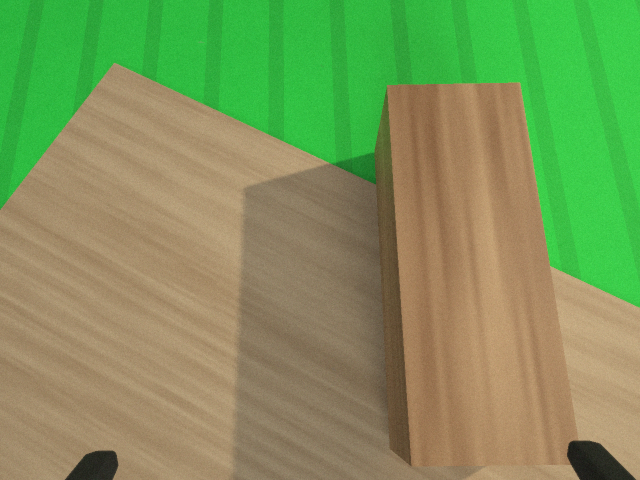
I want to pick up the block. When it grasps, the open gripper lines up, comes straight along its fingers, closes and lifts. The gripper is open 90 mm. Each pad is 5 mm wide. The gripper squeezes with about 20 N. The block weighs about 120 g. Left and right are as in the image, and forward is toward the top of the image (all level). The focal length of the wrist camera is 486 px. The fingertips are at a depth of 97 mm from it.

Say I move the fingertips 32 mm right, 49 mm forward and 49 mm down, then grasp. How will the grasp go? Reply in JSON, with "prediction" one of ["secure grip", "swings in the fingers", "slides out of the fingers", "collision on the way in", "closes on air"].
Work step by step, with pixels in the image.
Open fingertips: (294, 278) and (570, 271)
Their height above the table: 21 mm
Way in: clear.
The fingers overlap it by 29 mm from their tips.
Width at the pads: 42 mm
Once gripped, the pads press on it head-on.
Weight: about 120 g
Center of mass: (453, 270)
The pads can hold that.
Answer: {"prediction": "secure grip"}

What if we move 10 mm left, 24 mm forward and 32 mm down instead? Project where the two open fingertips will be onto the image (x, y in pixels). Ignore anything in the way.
(141, 351) and (463, 344)

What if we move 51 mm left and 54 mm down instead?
(23, 437) and (316, 431)

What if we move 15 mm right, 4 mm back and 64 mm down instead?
(244, 449) and (524, 443)

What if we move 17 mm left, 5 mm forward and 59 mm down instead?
(141, 419) and (422, 413)
